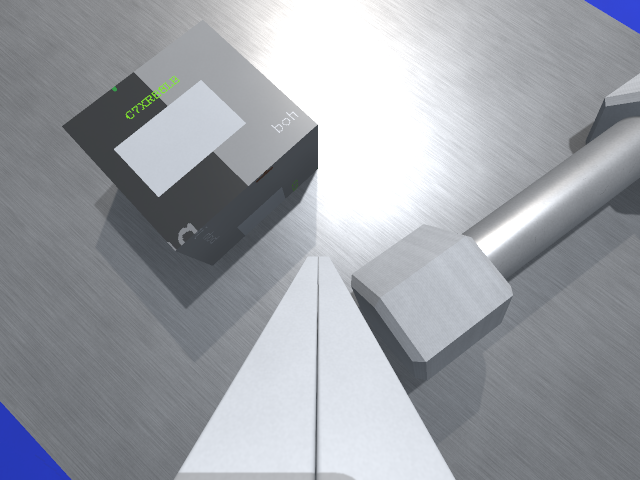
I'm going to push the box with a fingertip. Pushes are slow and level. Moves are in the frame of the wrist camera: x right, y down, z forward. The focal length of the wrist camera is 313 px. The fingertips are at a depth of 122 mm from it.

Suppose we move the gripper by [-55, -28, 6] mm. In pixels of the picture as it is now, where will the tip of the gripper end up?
[184, 198]

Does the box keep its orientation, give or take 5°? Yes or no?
No

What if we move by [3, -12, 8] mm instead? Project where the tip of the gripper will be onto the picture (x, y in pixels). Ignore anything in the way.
[326, 238]
